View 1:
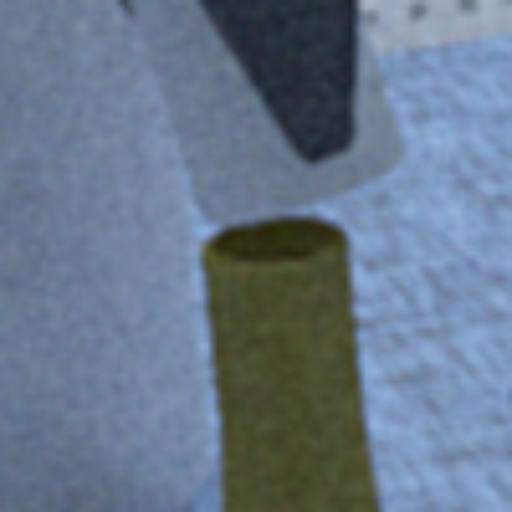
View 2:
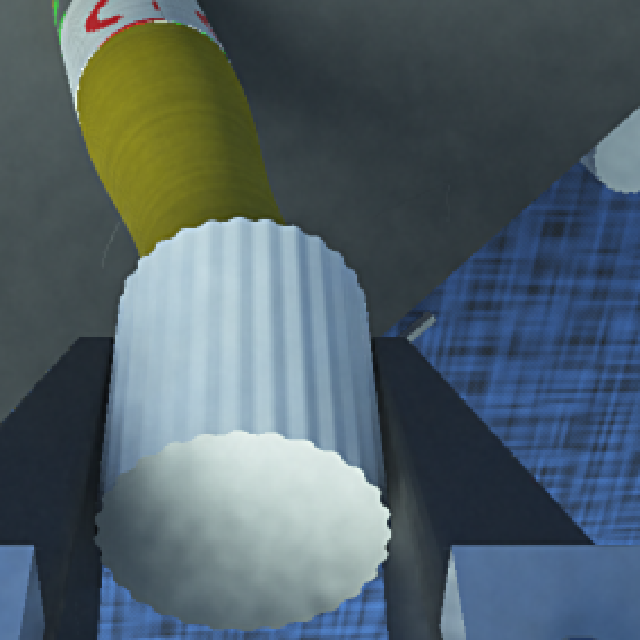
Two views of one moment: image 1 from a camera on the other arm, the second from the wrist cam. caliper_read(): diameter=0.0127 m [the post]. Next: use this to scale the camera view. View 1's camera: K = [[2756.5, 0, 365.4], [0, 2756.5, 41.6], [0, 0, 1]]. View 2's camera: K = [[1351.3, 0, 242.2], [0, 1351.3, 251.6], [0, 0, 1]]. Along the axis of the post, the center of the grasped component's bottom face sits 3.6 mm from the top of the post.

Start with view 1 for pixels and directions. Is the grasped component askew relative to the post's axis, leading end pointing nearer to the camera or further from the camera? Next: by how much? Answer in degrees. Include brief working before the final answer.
If it were straight, the grasped component would be seen about 71° from end-on
It's seen about 79° from end-on
Its tail end leans 79 - 71 = 8° further from the camera, so its leading end points nearer to the camera
Final answer: 8 deg nearer
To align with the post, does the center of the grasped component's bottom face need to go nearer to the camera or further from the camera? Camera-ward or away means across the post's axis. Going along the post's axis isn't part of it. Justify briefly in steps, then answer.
View 1: leading end at (304, 186), post at (274, 239)
View 2: leading end at (242, 318), post at (248, 332)
Let g be the gap along the axis, d the offset away from view 1's camera, and s the offset to the right in view 1
s ≈ 3.0 mm
In view 1 it looks 4.2 mm out along the axis: 0.94 g + 0.34 d = 4.2
In view 2 it looks 0.0 mm across the axis (right is positive): -0.81 d + 0.59 s = 0.0
Solving: g = 3.7 mm, d = 2.2 mm
Final answer: Nearer
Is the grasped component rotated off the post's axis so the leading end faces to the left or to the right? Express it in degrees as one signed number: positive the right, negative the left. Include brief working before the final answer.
Leading end at (304, 186)
10 mm back along its center line: (268, 74)
If it were straight, that would be at (293, 72)
The difference has a component of 25.6 px to the left
At about 12.05 px/mm, that's 25.6 / 12.05 = 2.1 mm
Its tail end leans asin(2.1 / 10) = 12° that way, so its leading end points to the right
Final answer: +12
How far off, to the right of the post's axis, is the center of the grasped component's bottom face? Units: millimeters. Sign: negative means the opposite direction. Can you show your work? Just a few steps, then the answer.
Leading end at (304, 186), post at (274, 239)
Gap along the axis ≈ 3.6 mm
Pushed straight on, it lands at (308, 227)
Its miss has a component of 36.0 px to the right
Scale that way ≈ 11.94 px/mm
Offset = 36.0 / 11.94 = 3.0 mm
Final answer: +3.0
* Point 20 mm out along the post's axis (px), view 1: (250, 9)
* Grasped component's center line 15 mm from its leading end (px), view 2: (242, 469)
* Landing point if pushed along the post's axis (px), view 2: (233, 293)
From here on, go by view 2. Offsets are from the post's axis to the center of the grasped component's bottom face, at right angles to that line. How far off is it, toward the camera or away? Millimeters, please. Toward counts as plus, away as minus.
+3.7 mm
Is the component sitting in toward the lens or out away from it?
in
